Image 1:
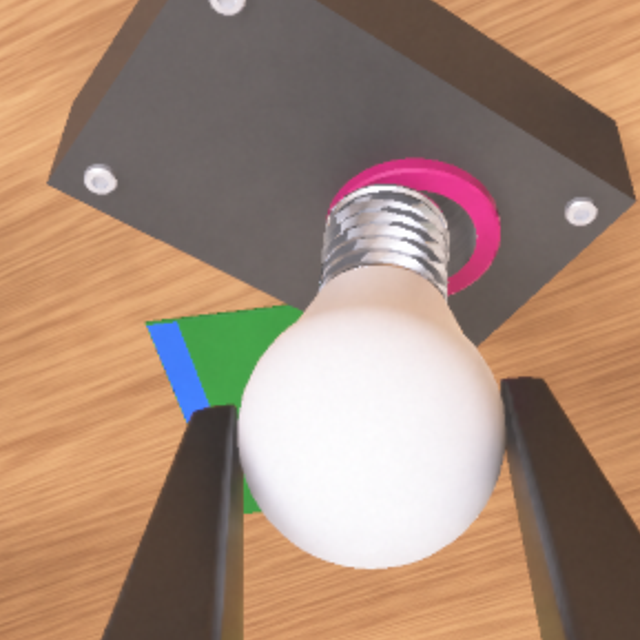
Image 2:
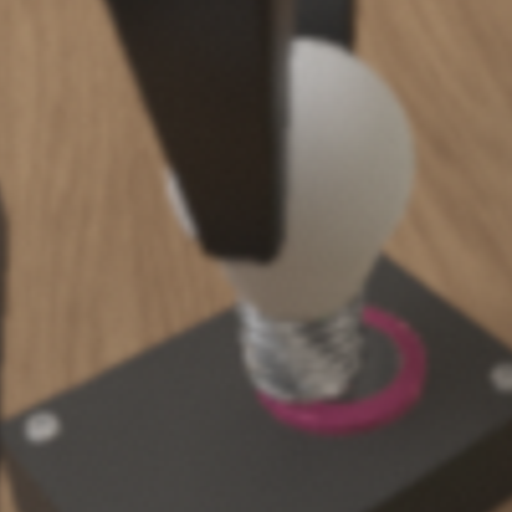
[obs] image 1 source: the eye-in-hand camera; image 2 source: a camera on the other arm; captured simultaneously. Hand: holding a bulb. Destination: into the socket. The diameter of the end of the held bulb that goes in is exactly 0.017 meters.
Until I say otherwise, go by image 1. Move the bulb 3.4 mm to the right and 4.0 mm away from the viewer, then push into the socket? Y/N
No. Tilt the bulb's back end 3 degrees to the right, pivoting on its leading end. Then make that move, and slide it straight in.
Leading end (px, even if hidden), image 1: (387, 229)
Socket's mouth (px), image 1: (413, 240)
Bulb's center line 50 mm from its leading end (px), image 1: (364, 533)
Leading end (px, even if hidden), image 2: (305, 361)
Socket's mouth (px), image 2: (339, 360)
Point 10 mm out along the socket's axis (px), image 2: (337, 308)
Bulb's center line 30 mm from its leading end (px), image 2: (293, 200)
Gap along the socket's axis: 2.2 mm
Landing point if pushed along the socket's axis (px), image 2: (306, 372)
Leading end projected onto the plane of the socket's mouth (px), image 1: (387, 218)
